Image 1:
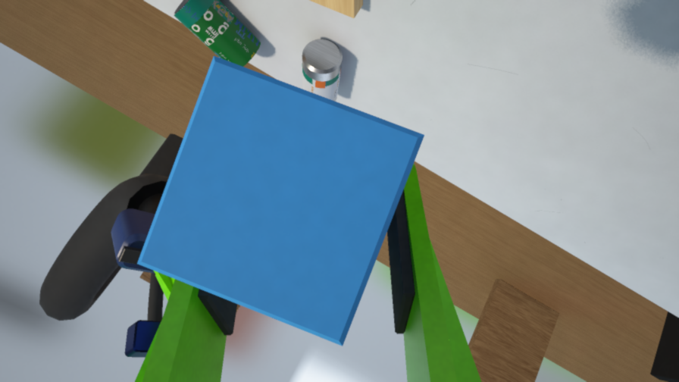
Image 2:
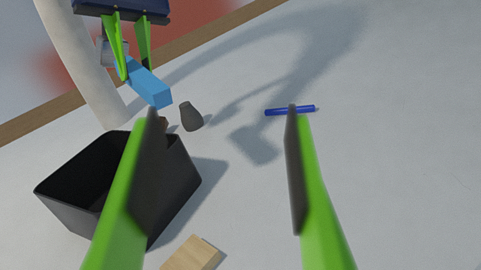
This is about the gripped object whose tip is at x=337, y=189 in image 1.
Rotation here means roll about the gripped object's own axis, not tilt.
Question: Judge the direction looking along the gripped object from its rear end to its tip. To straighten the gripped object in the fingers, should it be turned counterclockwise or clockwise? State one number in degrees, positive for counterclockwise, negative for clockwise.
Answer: 22
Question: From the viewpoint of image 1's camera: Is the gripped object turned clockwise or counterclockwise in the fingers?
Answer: clockwise
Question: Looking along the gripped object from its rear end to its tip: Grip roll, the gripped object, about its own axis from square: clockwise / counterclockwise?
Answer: clockwise
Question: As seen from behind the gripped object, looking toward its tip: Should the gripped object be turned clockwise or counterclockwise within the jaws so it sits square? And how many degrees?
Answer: counterclockwise, 22°
